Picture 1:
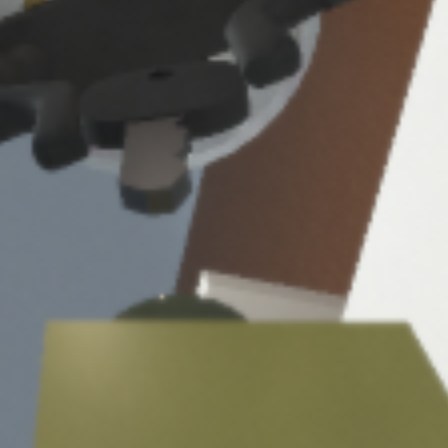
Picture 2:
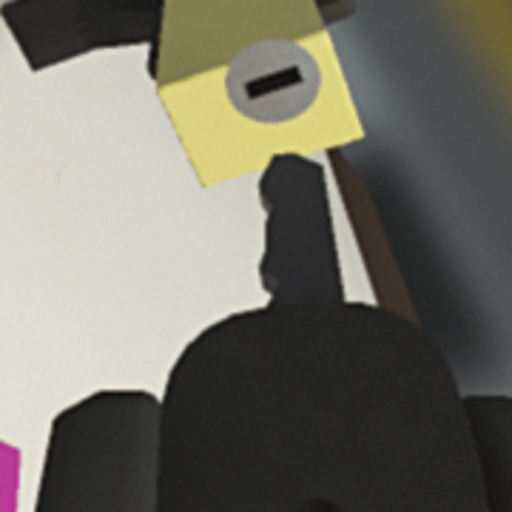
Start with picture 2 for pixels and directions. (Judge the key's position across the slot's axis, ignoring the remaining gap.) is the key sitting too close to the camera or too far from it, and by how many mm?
too close to the camera, 3.6 mm
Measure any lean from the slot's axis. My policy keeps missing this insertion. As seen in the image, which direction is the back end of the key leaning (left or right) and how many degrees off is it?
Left, 4 degrees
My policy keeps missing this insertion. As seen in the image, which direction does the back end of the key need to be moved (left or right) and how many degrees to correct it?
Right, 4 degrees
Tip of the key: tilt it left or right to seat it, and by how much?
Left by 4°
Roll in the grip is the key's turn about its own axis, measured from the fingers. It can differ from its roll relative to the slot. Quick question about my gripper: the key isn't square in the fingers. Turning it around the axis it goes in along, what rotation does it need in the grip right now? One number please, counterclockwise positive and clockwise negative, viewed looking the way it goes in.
-13°
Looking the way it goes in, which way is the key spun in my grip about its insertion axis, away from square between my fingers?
Counterclockwise
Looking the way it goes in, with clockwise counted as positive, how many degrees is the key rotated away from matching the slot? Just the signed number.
+10
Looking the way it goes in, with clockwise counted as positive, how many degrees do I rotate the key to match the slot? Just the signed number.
-10
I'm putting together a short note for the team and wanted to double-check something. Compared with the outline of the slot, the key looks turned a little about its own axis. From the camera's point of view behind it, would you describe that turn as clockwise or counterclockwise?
Clockwise
